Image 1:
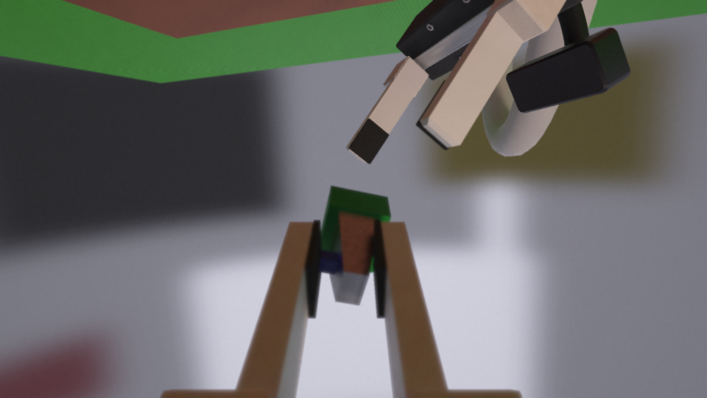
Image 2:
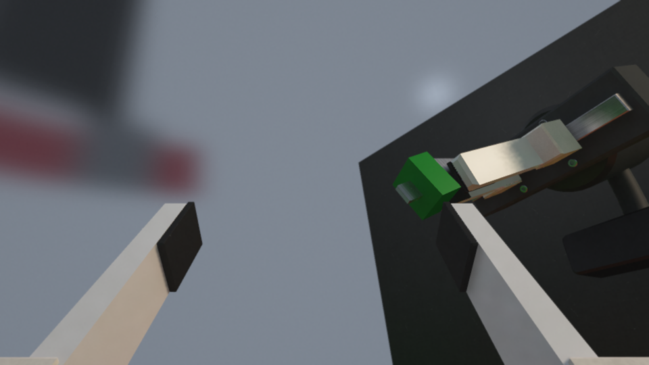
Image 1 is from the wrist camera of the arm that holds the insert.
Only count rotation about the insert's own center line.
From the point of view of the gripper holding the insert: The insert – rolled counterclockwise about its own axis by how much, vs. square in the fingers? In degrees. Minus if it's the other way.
-13

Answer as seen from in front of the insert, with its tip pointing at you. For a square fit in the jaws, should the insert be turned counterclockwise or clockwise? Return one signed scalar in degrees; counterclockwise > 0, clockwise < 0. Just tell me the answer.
-13

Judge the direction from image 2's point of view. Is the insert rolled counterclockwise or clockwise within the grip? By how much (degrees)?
counterclockwise, 13 degrees
